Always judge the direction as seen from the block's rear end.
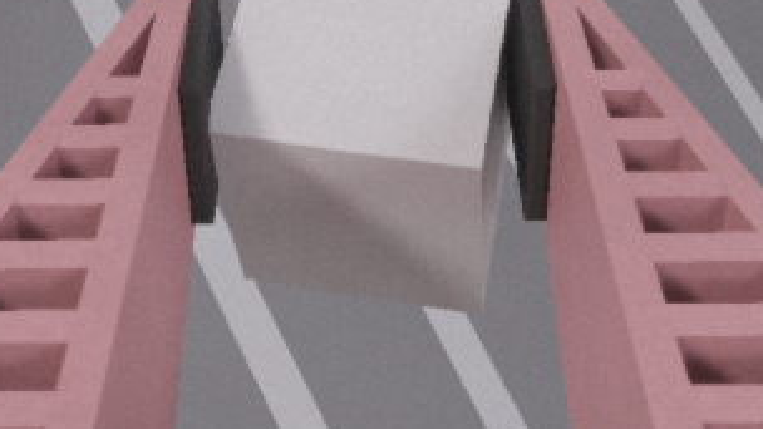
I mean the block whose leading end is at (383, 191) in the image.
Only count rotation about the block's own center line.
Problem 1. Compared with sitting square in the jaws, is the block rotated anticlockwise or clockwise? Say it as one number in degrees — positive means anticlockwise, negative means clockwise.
-11.4
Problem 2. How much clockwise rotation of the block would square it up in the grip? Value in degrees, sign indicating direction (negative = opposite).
-11.4
